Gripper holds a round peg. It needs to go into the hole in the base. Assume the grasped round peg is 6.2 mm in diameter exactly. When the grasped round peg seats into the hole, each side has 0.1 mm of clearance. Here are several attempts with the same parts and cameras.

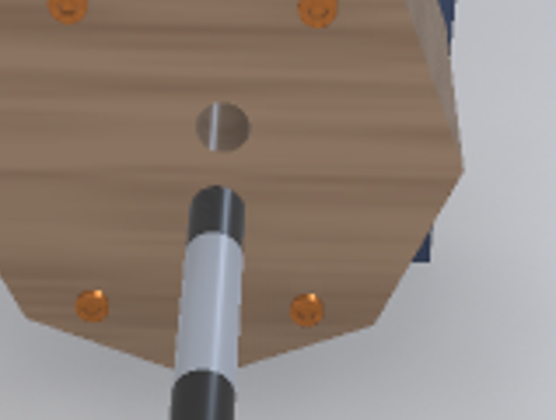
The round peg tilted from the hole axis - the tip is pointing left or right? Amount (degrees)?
0°
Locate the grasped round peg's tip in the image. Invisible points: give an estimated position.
(217, 208)
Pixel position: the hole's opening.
(222, 128)
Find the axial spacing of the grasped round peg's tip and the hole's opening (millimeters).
17

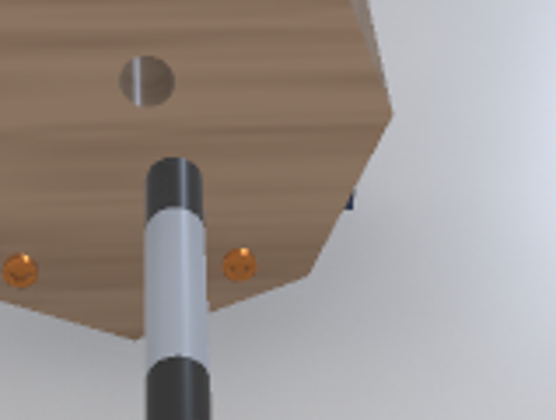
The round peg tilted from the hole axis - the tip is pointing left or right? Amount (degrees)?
1° right
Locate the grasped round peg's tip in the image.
(174, 178)
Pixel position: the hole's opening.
(147, 81)
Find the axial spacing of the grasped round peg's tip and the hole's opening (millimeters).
18
